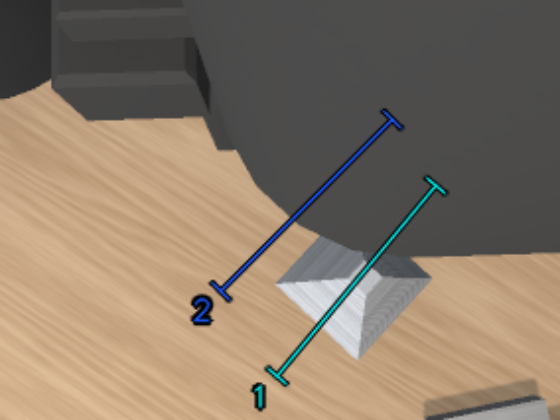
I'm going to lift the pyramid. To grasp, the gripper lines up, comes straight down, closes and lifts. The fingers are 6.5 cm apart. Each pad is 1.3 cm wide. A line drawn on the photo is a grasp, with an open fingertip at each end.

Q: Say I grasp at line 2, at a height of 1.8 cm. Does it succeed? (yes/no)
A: no
